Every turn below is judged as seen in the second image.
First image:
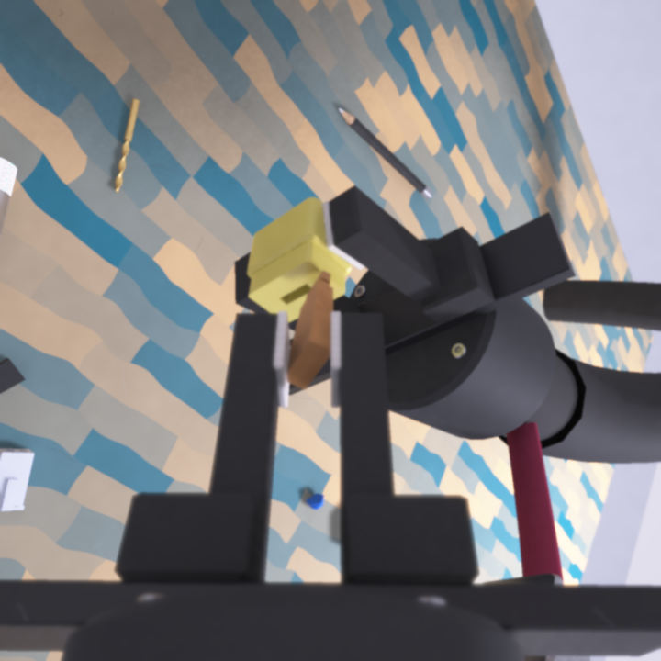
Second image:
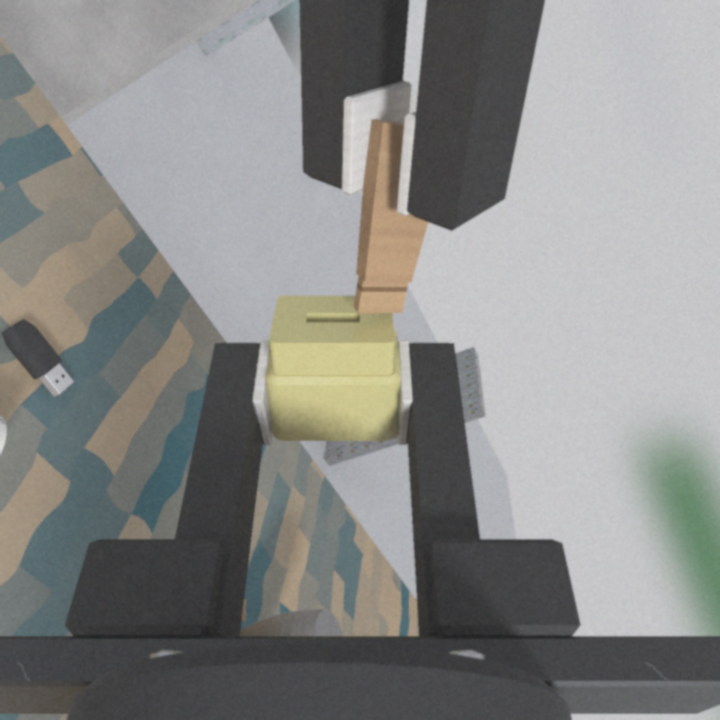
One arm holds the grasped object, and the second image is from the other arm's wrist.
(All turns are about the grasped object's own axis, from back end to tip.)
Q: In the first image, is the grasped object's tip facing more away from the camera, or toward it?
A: away
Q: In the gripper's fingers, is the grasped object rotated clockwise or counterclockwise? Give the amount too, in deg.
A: 29 degrees clockwise
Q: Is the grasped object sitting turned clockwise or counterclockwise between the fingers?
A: clockwise
